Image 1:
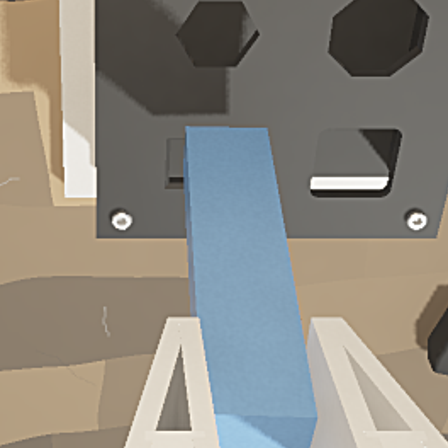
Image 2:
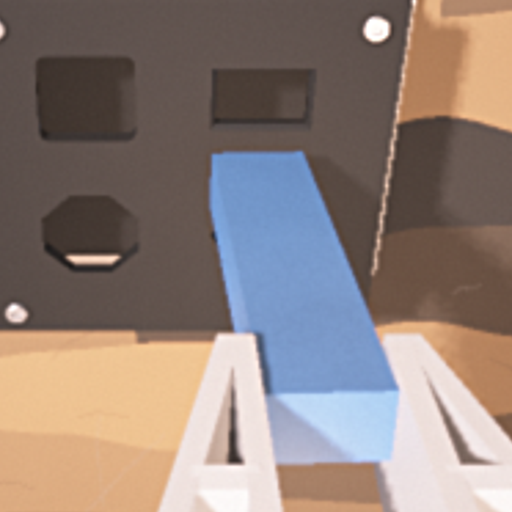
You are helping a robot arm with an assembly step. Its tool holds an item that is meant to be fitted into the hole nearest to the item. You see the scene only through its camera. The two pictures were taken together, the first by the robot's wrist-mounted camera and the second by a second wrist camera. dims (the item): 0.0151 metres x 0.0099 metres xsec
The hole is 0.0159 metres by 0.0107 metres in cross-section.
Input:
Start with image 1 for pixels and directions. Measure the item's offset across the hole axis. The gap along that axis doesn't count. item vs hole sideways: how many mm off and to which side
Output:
4 mm, right

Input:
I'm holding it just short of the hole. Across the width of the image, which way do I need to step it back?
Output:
To the left.

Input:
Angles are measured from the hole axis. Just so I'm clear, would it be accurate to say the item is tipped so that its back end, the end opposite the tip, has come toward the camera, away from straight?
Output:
No

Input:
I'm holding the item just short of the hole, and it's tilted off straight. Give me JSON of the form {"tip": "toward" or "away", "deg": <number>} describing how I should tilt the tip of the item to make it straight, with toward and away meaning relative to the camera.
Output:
{"tip": "away", "deg": 7}

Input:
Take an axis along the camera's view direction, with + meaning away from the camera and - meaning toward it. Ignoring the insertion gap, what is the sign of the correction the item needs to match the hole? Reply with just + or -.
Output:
+

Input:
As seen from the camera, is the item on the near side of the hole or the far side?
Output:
near

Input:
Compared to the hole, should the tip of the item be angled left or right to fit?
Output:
Left.

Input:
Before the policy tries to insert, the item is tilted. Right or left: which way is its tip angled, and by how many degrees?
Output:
Right, 4 degrees
